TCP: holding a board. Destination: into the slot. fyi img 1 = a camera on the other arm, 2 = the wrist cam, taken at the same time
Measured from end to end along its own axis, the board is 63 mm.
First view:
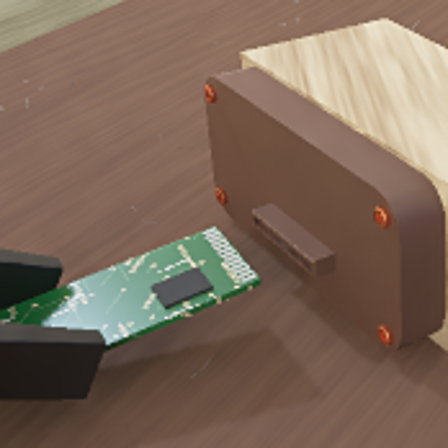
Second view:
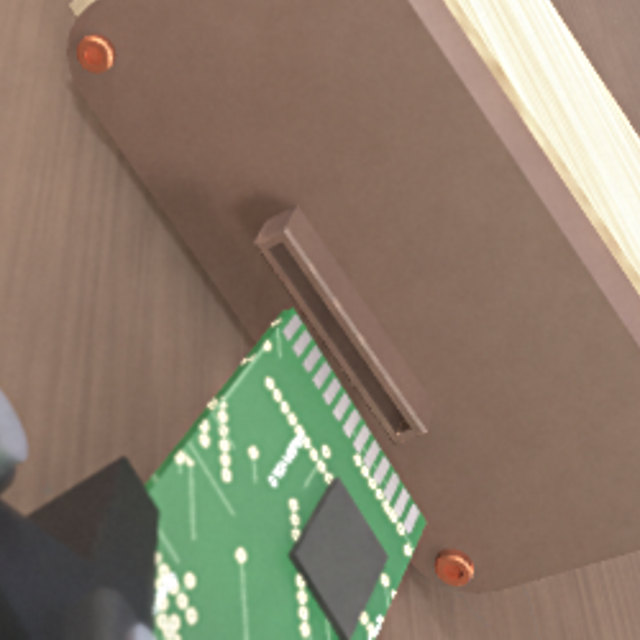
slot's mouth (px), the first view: (281,243)
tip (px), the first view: (238,253)
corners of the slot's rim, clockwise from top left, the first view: (253,216), (310,264), (311,271), (254,223)
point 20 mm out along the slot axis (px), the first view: (205,270)
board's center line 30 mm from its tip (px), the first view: (112,305)
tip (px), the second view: (354,415)
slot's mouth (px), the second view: (340,339)
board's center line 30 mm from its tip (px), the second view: (234,617)
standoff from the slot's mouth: 12.7 mm
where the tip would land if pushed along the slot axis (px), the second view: (375,348)
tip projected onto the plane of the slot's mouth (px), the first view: (286,237)

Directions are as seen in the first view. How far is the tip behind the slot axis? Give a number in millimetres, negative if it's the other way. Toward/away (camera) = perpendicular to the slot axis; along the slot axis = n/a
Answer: -4.1

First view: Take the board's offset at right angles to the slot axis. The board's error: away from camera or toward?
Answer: Toward the camera.

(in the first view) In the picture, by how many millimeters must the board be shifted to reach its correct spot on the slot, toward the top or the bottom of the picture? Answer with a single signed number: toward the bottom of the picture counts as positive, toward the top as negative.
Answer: +1.0 mm

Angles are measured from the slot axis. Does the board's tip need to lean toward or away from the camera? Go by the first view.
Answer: It needs to lean away from the camera.

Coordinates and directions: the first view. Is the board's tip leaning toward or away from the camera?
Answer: It's leaning toward the camera.

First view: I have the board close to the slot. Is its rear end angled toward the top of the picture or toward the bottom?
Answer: Bottom

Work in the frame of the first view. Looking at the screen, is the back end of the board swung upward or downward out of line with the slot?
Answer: downward

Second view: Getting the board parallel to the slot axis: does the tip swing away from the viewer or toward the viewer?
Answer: away

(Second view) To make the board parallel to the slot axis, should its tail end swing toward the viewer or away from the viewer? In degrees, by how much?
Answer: toward, 2°
